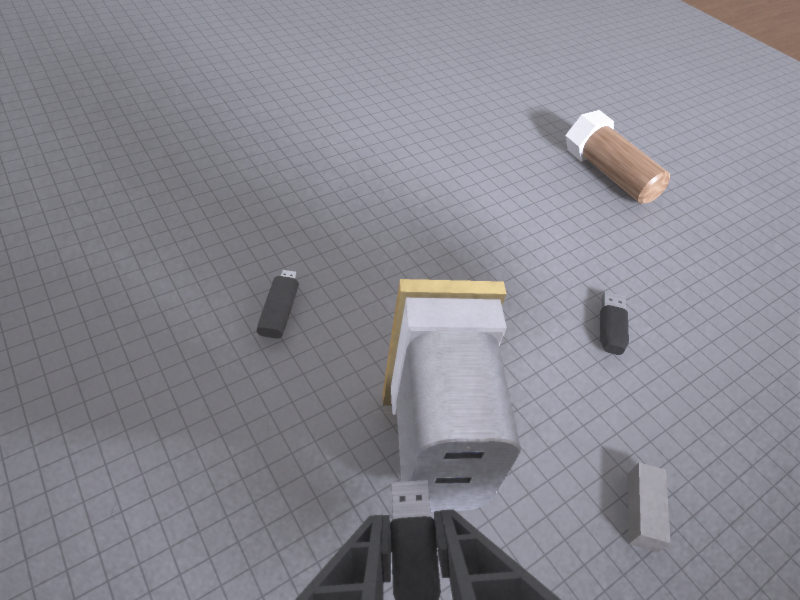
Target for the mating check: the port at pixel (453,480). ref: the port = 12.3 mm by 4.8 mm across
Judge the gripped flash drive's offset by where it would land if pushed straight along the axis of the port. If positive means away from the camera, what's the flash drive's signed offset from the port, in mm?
-6.5 mm
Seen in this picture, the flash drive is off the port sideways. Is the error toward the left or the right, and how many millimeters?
Toward the left, 14.6 mm
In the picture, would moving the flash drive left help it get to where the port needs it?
No
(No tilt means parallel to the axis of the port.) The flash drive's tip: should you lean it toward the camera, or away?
away
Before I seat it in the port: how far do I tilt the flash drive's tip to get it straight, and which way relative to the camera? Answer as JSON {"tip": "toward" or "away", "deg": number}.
{"tip": "away", "deg": 5}
